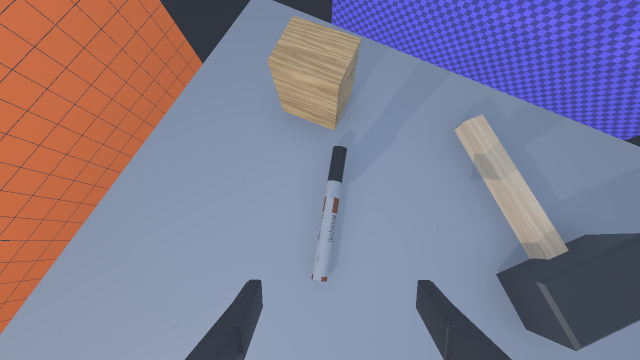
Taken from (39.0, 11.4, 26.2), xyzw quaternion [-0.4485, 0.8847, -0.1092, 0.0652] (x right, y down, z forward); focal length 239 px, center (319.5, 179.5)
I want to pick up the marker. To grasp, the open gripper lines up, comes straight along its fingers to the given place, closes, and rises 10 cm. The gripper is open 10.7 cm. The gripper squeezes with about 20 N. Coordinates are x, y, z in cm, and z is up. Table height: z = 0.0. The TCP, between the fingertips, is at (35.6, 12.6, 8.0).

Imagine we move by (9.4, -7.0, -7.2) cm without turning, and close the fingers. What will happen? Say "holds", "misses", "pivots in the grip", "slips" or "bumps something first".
holds

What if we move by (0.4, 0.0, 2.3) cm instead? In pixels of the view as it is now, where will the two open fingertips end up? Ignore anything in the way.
(249, 296) and (426, 296)

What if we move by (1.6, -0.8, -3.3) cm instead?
(270, 262) and (396, 262)

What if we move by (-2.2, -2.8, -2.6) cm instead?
(314, 289) and (449, 289)

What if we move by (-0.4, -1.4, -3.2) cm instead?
(288, 279) and (418, 279)
